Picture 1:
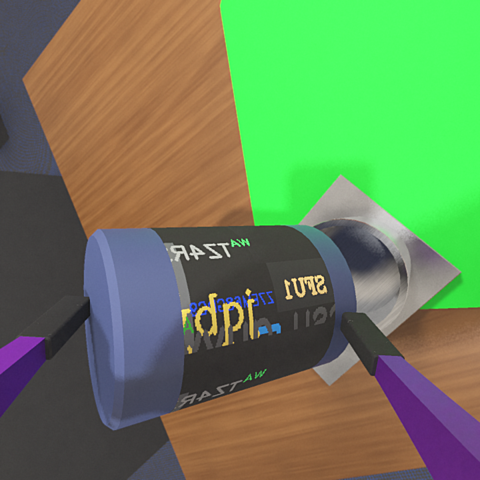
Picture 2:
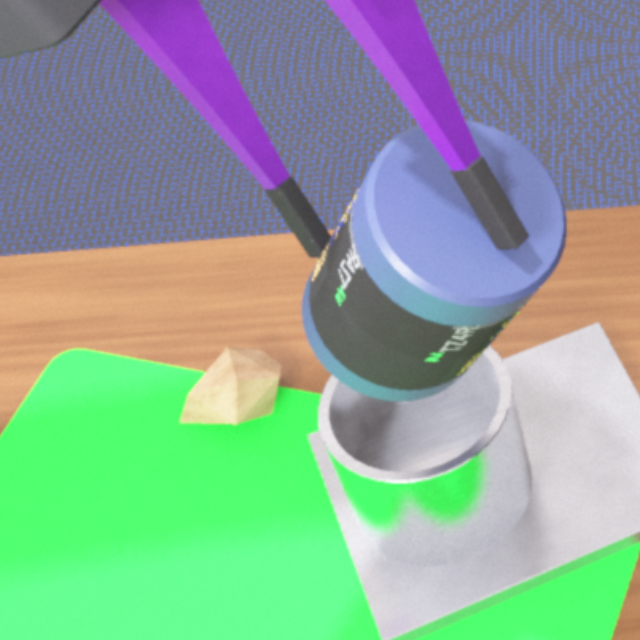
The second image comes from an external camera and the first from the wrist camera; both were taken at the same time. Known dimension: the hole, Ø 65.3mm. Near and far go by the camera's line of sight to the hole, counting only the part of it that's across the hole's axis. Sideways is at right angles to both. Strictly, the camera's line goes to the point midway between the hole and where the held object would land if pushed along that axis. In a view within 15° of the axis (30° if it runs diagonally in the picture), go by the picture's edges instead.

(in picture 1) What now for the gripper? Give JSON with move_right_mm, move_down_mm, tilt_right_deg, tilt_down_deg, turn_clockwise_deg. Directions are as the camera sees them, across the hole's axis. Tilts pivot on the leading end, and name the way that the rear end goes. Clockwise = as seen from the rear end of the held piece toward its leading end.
{"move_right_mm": 5.7, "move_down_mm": 3.8, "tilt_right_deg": 31, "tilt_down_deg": 0, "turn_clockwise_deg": 0}
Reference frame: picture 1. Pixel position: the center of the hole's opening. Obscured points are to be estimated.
(341, 279)
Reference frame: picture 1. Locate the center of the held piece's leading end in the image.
(304, 292)
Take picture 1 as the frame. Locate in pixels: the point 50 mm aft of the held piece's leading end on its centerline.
(207, 308)
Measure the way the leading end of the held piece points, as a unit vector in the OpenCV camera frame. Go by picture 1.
[0.85, -0.04, 0.52]
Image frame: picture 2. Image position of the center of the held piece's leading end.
(392, 317)
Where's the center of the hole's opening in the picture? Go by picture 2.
(415, 400)
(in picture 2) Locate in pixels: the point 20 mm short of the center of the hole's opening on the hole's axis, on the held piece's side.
(405, 368)
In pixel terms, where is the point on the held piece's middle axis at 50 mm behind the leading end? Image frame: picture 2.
(433, 261)
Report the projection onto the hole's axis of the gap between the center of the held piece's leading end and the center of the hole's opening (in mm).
58 mm
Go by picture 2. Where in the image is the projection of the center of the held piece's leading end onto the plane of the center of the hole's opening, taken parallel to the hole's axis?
(422, 412)
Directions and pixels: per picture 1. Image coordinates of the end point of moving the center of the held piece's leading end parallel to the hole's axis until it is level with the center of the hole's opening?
(332, 272)
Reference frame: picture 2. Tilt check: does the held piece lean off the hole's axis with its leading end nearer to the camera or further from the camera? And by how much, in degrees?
further, 23.7°
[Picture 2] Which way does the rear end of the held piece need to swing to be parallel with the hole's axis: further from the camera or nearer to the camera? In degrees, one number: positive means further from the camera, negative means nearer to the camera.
23.7
